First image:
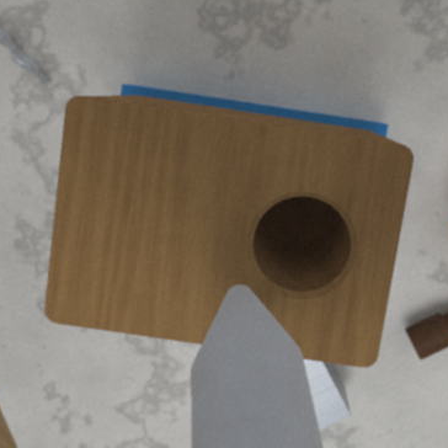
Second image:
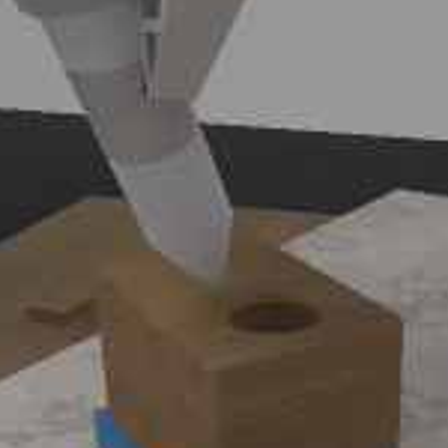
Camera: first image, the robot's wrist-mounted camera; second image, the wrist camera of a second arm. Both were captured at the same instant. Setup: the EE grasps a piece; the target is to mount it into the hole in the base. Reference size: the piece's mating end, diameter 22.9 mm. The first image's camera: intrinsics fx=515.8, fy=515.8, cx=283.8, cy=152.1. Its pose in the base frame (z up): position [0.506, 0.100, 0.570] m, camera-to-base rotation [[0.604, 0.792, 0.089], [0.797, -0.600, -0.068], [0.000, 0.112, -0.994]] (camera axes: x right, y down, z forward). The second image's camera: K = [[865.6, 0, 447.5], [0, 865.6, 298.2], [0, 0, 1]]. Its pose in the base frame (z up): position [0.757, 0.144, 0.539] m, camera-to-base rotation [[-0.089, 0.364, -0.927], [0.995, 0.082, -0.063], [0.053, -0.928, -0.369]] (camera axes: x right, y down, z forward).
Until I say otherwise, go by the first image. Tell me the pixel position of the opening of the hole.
(302, 246)
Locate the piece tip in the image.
(239, 293)
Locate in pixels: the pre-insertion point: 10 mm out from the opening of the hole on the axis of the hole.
(303, 258)
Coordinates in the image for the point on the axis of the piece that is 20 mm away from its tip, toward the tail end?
(247, 366)
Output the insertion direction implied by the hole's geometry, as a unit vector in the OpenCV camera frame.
[0.00, -0.11, 0.99]
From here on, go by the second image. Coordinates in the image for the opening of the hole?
(274, 313)
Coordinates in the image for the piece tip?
(213, 278)
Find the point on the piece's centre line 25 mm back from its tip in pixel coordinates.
(183, 210)
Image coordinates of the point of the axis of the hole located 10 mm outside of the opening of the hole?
(273, 279)
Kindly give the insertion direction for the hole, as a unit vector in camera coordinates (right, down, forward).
[-0.05, 0.93, 0.37]
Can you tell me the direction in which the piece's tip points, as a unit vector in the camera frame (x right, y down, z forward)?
[0.11, 0.69, 0.72]
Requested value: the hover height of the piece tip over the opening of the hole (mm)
8.1
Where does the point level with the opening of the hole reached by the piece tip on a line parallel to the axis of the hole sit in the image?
(214, 305)
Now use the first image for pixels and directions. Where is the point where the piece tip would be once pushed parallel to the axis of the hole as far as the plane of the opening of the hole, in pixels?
(241, 281)
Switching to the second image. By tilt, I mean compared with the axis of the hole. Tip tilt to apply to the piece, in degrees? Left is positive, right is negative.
+14°
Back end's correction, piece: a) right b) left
a
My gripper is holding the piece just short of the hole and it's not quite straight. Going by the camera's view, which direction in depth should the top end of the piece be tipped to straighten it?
Away from the camera
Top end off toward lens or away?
toward
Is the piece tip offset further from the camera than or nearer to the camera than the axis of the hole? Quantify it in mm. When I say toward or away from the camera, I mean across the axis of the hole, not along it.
7.3 mm further
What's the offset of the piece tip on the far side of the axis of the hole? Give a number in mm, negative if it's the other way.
7.3
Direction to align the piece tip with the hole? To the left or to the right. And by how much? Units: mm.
16.1 mm right
